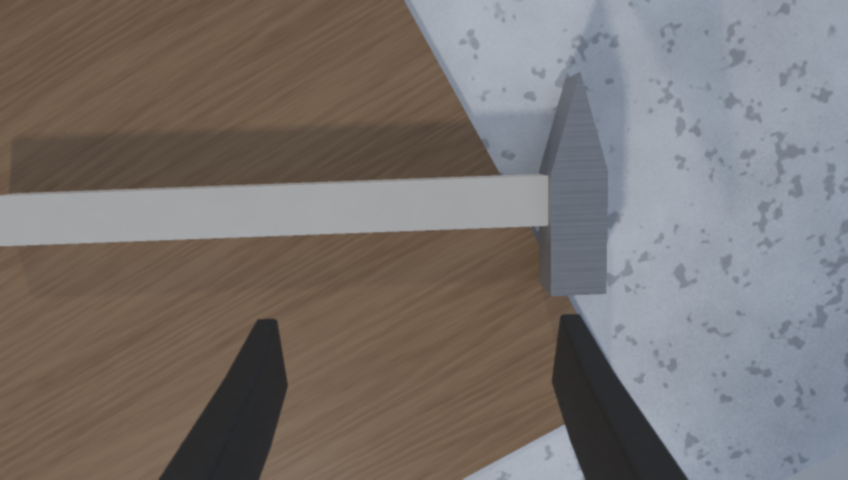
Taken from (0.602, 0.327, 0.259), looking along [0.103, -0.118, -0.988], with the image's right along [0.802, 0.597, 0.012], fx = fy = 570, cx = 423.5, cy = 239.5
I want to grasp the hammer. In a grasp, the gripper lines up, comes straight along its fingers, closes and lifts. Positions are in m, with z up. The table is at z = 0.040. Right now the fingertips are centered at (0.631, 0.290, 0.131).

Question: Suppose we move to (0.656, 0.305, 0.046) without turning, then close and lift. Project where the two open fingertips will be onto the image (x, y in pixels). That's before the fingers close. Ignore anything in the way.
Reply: (412, 282) and (578, 279)

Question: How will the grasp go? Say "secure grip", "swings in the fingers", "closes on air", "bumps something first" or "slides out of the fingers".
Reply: bumps something first
